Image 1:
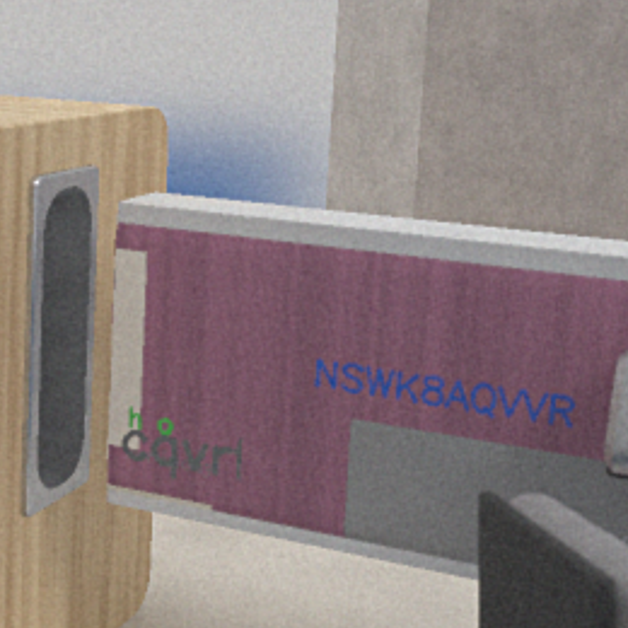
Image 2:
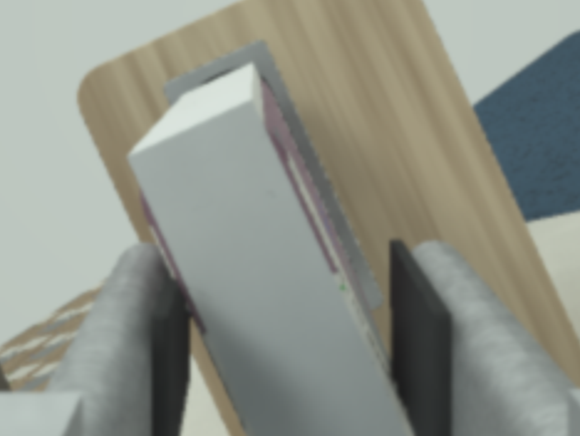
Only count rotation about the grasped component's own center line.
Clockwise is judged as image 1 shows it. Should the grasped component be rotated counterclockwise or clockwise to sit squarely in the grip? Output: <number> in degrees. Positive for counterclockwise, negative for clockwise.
-24
